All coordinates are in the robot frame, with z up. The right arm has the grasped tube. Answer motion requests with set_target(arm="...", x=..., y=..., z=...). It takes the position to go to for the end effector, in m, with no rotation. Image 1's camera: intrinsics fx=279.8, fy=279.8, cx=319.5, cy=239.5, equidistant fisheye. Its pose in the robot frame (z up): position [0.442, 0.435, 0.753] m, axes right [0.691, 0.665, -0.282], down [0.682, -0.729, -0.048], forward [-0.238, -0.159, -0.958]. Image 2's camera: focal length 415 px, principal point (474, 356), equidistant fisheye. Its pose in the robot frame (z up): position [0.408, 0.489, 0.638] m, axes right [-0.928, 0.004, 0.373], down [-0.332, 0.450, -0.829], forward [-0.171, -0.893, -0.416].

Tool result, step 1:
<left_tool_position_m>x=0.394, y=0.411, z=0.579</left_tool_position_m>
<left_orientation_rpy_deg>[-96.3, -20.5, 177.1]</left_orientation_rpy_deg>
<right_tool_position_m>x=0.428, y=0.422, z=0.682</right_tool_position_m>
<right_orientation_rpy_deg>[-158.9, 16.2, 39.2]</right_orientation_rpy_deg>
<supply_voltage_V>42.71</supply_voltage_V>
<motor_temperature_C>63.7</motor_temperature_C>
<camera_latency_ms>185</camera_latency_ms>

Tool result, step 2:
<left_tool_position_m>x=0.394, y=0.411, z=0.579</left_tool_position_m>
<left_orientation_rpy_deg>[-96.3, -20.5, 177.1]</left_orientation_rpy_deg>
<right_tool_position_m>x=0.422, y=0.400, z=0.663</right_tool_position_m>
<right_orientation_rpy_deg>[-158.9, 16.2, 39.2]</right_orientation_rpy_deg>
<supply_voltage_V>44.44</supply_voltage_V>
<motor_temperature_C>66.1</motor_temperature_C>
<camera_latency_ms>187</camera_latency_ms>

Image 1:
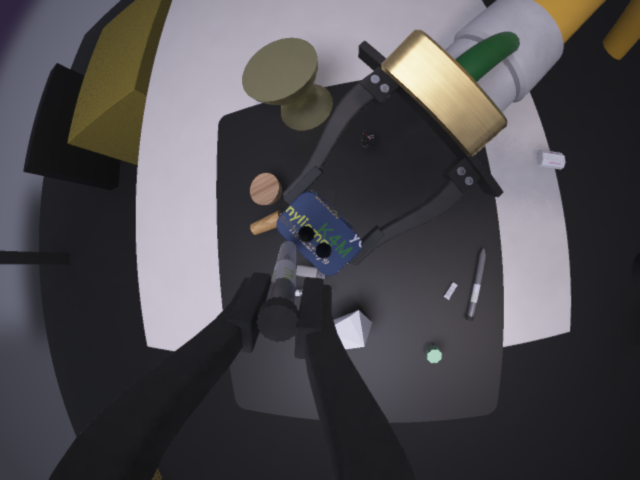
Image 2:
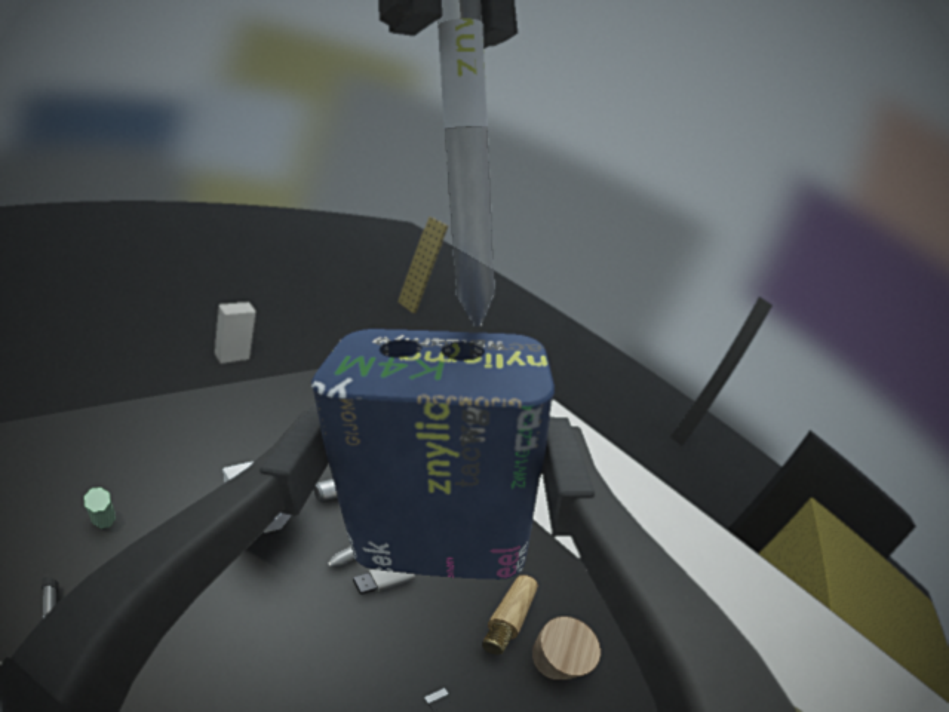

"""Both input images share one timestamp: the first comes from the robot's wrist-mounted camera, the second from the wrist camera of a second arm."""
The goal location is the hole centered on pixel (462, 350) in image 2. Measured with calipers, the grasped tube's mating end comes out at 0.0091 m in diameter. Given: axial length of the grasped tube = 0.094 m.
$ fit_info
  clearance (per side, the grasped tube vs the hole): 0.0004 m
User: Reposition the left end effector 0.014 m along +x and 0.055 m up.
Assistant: set_target(arm="left", x=0.408, y=0.411, z=0.634)
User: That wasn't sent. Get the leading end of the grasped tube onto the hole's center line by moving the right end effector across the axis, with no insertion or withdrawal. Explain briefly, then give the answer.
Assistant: Now at x=0.422, y=0.400, z=0.663
Move by x=0.003, y=0.012, z=-0.001
x: 0.422 + 0.003 = 0.425
y: 0.400 + 0.012 = 0.412
z: 0.663 - 0.001 = 0.662
Answer: set_target(arm="right", x=0.425, y=0.412, z=0.662)
